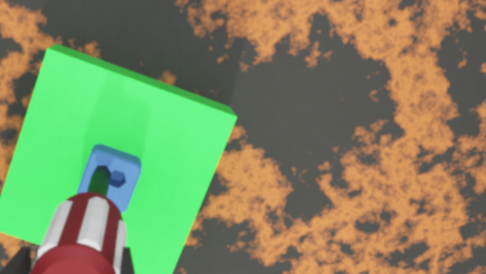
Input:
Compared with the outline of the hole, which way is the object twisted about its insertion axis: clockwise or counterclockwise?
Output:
It's twisted counterclockwise.
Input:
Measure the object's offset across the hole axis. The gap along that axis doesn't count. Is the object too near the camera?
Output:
Yes
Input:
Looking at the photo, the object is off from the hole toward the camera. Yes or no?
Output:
Yes
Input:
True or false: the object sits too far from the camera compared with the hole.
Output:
False
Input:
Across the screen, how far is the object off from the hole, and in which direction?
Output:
7 mm to the left
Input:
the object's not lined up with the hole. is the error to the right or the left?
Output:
to the left
